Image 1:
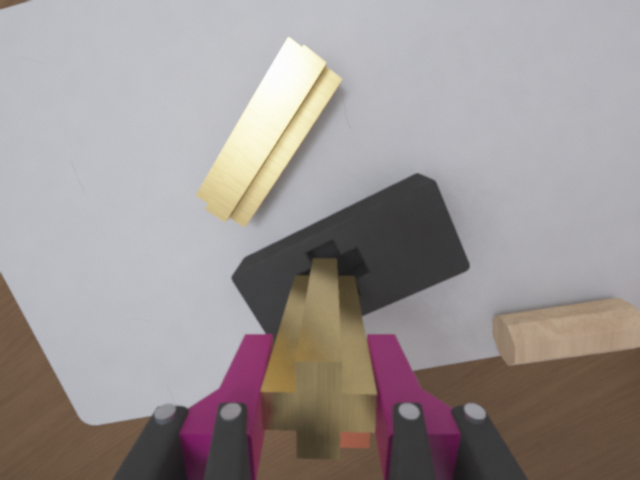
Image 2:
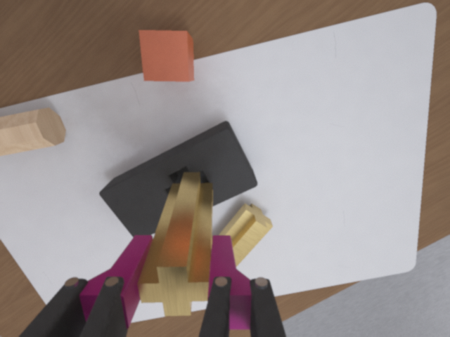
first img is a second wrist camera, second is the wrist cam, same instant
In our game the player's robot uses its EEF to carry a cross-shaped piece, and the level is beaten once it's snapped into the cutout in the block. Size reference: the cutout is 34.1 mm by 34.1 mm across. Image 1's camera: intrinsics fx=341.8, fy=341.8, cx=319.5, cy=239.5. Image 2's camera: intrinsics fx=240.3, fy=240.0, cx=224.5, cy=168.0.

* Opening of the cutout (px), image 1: (334, 274)
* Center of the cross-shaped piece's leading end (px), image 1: (324, 286)
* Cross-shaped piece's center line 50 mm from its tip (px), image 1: (322, 337)
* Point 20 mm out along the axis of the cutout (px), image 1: (334, 291)
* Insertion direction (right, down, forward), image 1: [0.02, -0.30, 0.95]
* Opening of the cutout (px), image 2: (188, 189)
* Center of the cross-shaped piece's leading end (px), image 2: (193, 190)
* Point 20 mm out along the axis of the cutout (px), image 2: (184, 201)
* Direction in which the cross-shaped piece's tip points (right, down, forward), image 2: [-0.03, -0.42, 0.91]
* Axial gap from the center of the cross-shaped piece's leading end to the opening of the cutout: 8.4 mm
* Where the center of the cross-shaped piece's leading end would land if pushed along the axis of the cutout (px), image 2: (194, 185)
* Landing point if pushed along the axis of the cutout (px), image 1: (324, 279)
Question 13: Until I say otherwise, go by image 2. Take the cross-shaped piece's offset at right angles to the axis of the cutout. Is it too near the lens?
Yes
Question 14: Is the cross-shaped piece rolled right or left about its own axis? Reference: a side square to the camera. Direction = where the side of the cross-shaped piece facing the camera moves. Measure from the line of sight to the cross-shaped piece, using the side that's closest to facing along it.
Left
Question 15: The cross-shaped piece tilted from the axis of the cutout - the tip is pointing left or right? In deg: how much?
Left, 1°
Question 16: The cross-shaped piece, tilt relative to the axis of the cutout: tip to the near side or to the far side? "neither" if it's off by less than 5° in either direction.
neither
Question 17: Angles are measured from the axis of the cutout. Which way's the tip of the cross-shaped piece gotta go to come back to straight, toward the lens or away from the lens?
Away
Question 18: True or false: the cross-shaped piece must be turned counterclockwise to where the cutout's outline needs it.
True
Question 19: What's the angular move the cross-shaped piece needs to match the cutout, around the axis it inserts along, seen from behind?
27 degrees counterclockwise
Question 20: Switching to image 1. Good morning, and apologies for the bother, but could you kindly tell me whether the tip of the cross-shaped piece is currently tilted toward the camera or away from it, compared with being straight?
Away
